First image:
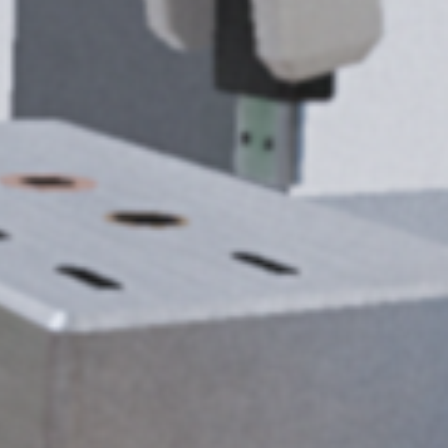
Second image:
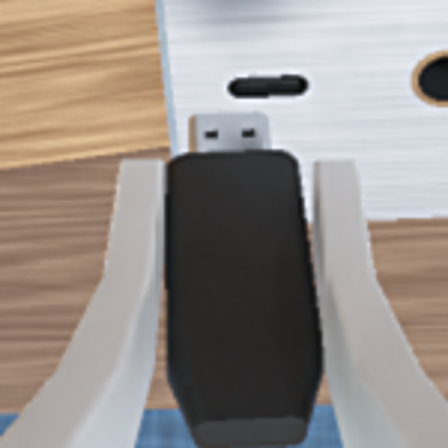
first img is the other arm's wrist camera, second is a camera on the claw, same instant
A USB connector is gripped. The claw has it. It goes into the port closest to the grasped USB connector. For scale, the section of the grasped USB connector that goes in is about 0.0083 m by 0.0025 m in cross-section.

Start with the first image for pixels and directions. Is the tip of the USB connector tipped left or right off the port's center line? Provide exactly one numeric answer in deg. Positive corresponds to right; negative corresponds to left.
1.5

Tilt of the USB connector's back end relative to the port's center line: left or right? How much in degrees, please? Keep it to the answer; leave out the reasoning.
1.5° left

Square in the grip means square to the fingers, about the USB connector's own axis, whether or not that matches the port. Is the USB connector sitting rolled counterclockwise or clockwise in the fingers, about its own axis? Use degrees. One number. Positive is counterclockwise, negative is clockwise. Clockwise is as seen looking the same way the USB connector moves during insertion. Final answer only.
-0.1

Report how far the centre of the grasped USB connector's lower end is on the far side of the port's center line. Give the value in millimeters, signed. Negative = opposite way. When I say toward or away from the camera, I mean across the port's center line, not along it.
-5

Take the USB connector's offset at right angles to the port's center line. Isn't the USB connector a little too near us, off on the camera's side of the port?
Yes

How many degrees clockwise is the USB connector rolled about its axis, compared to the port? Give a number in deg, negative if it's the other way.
2.9
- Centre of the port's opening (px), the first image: (263, 264)
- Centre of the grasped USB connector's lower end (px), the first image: (268, 180)
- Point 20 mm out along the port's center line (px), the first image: (280, 30)
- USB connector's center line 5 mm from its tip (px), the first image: (271, 120)
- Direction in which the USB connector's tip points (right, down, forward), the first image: [-0.03, 0.98, 0.21]
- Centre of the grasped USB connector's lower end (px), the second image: (228, 119)
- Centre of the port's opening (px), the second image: (268, 86)
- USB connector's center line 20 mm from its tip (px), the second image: (239, 279)
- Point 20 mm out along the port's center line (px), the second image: (274, 229)
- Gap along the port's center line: 8 mm
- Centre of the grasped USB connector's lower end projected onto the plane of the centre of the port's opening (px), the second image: (227, 66)
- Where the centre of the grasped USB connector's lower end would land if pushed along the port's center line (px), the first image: (261, 277)
